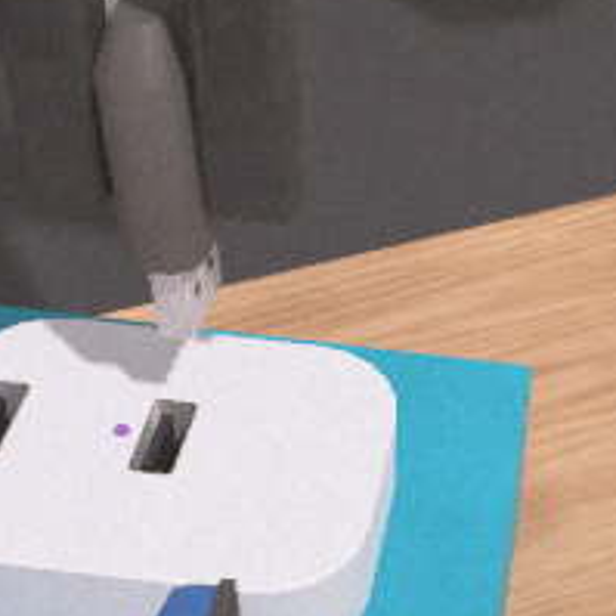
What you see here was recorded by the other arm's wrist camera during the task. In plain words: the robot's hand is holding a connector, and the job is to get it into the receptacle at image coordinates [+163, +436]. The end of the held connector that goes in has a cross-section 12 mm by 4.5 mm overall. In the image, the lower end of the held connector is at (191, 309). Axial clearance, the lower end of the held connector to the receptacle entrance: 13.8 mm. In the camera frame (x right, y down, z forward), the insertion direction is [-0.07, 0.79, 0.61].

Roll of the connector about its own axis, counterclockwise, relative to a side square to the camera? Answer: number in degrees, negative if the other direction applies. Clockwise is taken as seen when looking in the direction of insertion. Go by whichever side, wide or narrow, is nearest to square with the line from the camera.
-23
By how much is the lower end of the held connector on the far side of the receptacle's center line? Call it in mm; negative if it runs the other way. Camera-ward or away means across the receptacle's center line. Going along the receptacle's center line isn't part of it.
8.0
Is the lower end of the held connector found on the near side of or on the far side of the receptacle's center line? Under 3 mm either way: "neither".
Far side
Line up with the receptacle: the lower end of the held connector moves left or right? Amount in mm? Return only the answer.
4.8 mm left
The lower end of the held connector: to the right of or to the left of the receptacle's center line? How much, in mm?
4.8 mm right
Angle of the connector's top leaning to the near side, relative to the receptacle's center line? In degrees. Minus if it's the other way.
-1
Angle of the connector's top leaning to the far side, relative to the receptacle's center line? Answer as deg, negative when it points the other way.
1
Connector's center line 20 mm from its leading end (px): (172, 178)
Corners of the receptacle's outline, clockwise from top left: (157, 400), (197, 404), (170, 474), (128, 469)
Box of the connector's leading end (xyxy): [159, 278, 222, 341]
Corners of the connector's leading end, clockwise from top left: (189, 278), (222, 281), (194, 341), (159, 337)
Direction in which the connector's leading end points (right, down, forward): [-0.01, 0.80, 0.60]
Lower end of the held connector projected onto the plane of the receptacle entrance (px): (198, 390)
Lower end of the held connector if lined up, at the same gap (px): (155, 354)
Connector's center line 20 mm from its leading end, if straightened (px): (181, 179)
